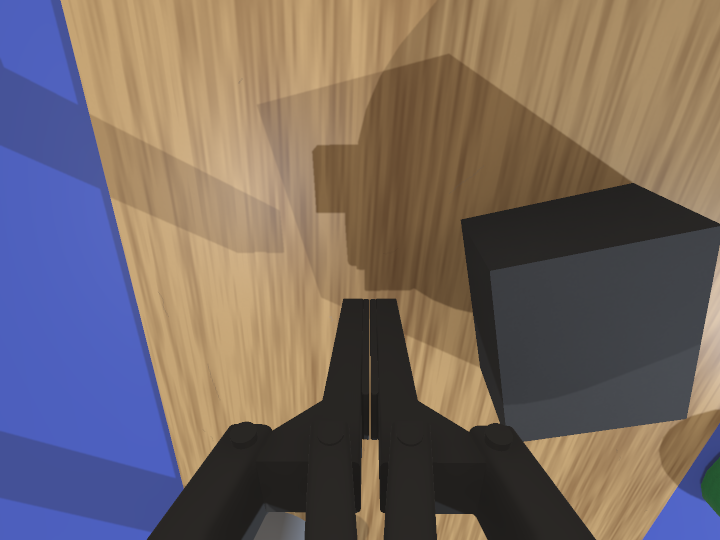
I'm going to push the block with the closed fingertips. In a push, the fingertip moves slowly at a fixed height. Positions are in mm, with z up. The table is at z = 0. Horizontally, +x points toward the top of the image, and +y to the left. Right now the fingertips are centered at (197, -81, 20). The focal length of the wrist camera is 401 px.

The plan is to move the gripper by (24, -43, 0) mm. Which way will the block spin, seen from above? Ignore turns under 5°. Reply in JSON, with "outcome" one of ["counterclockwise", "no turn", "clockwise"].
{"outcome": "clockwise"}
